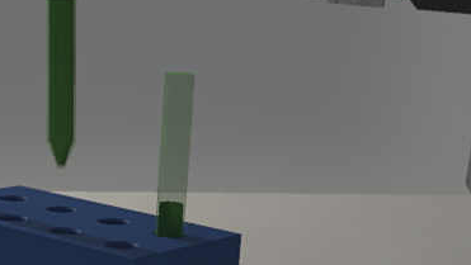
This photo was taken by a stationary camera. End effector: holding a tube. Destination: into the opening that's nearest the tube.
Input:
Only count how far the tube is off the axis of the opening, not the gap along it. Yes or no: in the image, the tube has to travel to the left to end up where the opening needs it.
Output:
No
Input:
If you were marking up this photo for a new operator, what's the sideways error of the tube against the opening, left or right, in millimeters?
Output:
Left, 2 mm
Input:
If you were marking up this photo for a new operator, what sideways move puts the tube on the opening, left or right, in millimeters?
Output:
Right, 2 mm
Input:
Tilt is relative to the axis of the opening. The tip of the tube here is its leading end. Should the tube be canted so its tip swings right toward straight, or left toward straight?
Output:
Left
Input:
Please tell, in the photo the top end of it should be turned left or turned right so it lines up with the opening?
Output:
right
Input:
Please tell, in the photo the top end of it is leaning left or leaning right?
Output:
left
